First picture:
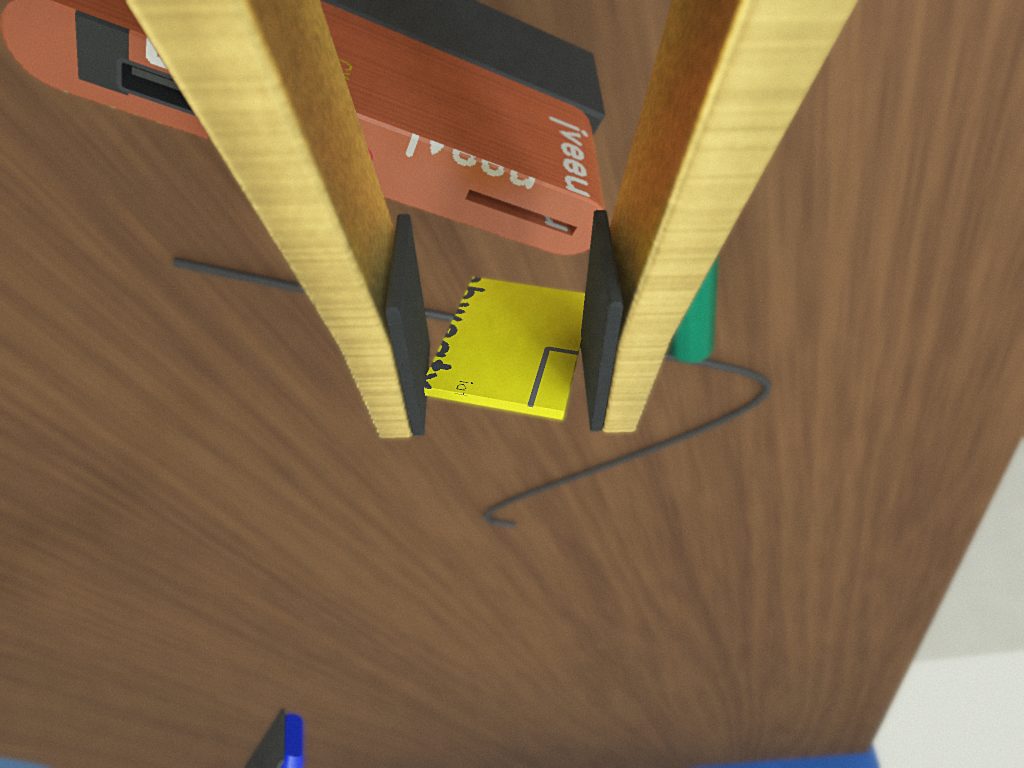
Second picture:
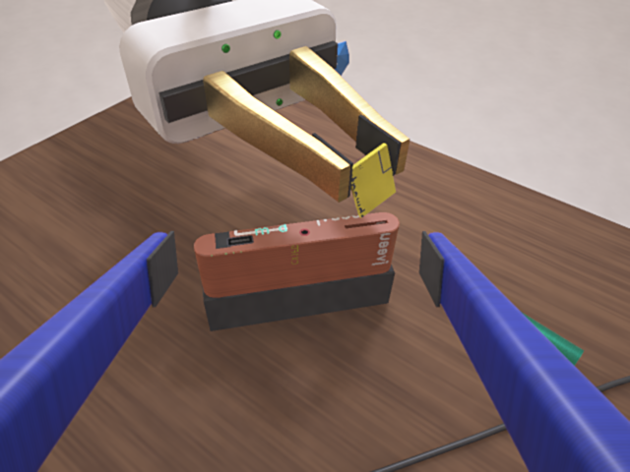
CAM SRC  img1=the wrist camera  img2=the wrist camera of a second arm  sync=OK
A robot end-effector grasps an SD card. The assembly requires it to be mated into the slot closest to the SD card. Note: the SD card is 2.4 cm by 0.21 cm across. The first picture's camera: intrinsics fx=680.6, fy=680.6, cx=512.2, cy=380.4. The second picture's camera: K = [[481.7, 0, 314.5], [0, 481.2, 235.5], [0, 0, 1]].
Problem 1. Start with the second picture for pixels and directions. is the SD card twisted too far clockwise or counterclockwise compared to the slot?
counterclockwise
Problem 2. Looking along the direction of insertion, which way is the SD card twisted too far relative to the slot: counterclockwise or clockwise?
counterclockwise
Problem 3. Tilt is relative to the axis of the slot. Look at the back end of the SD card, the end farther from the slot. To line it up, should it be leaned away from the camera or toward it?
Away
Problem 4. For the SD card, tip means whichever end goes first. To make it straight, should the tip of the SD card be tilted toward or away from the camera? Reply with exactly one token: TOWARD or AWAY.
TOWARD
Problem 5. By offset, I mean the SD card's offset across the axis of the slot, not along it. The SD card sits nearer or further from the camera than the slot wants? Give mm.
Nearer, 2.3 mm.
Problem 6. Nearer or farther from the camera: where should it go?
farther
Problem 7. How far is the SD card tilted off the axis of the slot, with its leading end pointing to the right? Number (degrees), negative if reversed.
16
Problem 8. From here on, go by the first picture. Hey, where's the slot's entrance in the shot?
(522, 213)
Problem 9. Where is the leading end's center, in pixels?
(531, 289)
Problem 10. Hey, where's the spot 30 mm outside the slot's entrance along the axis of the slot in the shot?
(528, 319)
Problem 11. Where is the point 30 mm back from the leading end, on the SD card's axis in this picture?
(493, 395)
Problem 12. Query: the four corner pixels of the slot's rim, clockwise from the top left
(469, 189), (577, 227), (571, 235), (464, 199)
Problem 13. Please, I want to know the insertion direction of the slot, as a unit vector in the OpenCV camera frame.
[-0.02, -0.79, 0.61]
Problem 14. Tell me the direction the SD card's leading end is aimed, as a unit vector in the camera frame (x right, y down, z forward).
[0.23, -0.68, 0.69]
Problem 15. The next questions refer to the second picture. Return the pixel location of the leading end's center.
(377, 204)
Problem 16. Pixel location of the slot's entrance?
(366, 224)
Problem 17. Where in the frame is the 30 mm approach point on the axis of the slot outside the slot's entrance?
(372, 181)
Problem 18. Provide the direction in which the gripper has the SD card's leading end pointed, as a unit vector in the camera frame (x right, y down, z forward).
[0.26, 0.64, 0.72]
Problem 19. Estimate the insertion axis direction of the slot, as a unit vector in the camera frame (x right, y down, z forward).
[-0.02, 0.70, 0.71]
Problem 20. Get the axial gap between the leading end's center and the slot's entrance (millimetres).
17.5 mm
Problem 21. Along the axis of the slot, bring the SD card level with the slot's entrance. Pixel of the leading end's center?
(373, 228)
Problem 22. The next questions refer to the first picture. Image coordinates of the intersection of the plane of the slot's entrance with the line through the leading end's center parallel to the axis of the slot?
(528, 231)
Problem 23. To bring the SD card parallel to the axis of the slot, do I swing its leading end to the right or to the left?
Left
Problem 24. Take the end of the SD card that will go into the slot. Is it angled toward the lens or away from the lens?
Away from the lens
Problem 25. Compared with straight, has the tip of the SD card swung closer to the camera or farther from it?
farther
